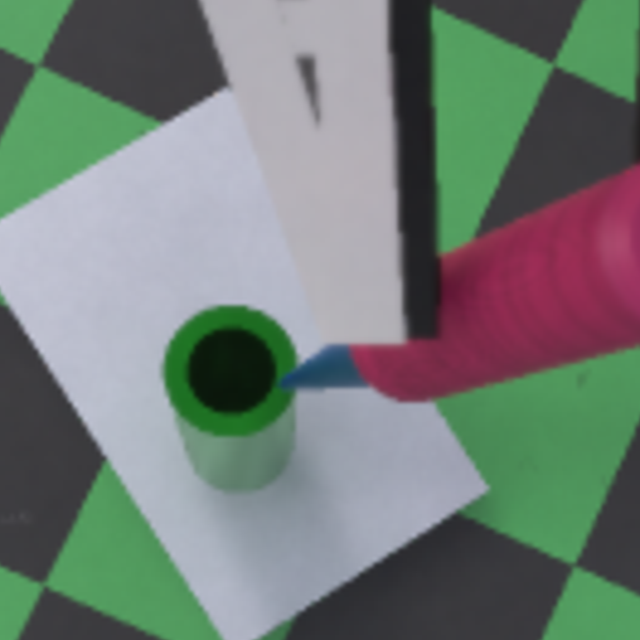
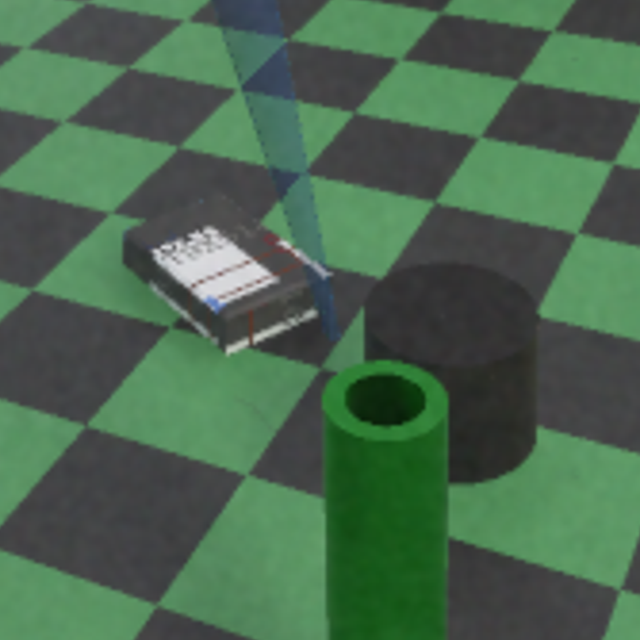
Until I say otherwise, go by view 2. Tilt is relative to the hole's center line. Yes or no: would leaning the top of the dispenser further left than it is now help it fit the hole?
no
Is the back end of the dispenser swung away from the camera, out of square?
Yes
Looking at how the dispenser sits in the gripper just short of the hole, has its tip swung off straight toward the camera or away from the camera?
Its tip has swung 2° toward the camera.
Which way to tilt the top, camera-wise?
Toward the camera.
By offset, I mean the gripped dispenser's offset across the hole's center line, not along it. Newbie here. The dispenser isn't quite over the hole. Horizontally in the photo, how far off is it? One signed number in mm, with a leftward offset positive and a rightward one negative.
+3.9 mm
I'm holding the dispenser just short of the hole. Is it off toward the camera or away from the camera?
It's off away from the camera.
